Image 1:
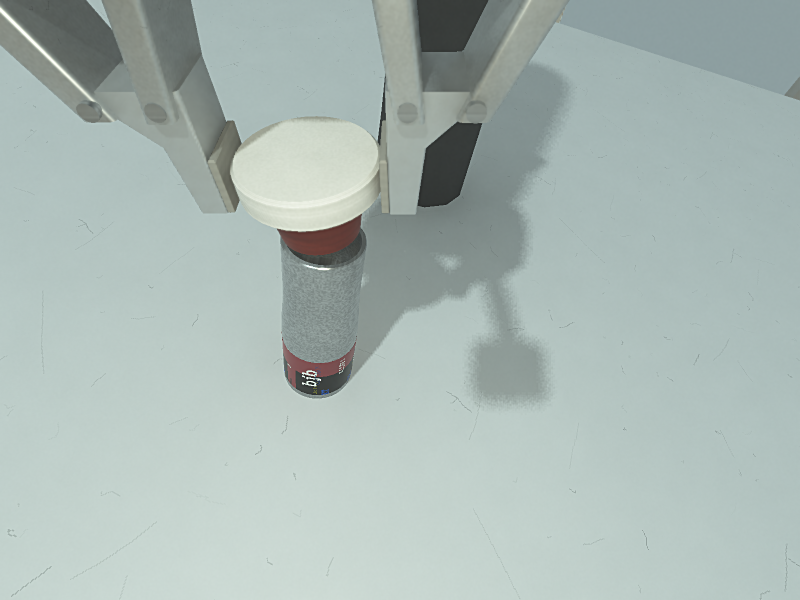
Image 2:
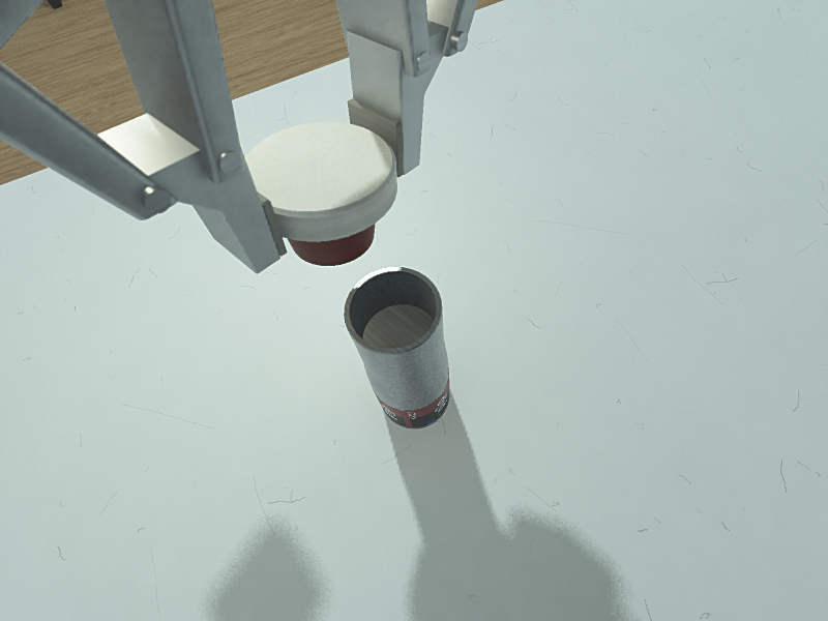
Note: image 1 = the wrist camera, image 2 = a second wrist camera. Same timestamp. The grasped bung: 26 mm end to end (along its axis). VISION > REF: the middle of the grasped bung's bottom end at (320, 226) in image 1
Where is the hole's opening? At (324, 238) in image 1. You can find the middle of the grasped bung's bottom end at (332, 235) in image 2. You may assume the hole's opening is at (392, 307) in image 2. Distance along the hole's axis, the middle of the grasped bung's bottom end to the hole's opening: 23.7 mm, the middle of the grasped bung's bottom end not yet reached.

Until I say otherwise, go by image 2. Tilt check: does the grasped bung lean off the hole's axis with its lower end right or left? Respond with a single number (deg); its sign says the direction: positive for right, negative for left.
-7

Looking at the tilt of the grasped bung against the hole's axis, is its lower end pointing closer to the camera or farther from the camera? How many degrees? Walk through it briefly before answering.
If it were straight, the grasped bung would be seen about 40° from end-on
It's seen about 48° from end-on
Its rear end leans 48 - 40 = 8° farther from the camera, so its lower end points closer to the camera
=> 8° closer

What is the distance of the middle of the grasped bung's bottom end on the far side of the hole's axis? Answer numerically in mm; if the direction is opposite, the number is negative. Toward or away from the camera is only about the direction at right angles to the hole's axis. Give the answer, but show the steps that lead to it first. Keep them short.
Image 2: lower end at (332, 235), hole at (392, 307)
Image 1: lower end at (320, 226), hole at (324, 238)
Let g be the gap along the axis, d the offset away from image 2's camera, and s the offset to the right in image 2
s ≈ -11.0 mm
In image 2 it looks 26.2 mm out along the axis: 0.48 g + 0.87 d + 0.06 s = 26.2
In image 1 it looks 3.7 mm out along the axis: 0.74 g - 0.54 d + 0.39 s = 3.7
Solving: g = 23.8 mm, d = 17.8 mm
=> 17.8

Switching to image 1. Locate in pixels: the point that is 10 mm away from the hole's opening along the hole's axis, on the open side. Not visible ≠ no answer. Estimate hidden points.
(325, 218)

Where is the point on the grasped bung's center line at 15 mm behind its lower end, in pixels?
(313, 188)

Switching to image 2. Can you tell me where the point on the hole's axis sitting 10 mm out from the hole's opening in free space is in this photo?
(388, 293)

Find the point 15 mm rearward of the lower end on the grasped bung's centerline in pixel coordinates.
(324, 196)

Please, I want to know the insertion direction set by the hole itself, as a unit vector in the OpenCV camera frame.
[0.08, 0.46, 0.88]

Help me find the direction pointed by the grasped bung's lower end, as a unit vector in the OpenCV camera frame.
[0.01, 0.61, 0.79]

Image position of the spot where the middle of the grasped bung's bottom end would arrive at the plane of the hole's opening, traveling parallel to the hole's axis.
(348, 276)

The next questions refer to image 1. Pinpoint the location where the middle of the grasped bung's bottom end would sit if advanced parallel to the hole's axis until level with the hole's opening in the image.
(318, 276)

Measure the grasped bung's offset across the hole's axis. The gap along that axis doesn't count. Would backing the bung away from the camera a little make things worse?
No
